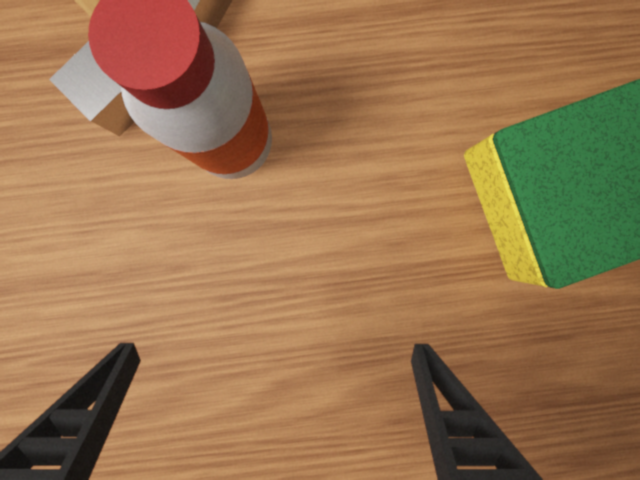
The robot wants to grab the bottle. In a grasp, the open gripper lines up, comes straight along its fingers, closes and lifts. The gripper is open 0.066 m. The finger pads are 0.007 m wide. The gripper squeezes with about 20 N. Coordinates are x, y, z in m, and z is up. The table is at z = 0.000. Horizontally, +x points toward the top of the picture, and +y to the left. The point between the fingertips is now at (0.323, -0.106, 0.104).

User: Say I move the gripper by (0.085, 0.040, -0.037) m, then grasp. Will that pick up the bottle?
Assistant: Yes.
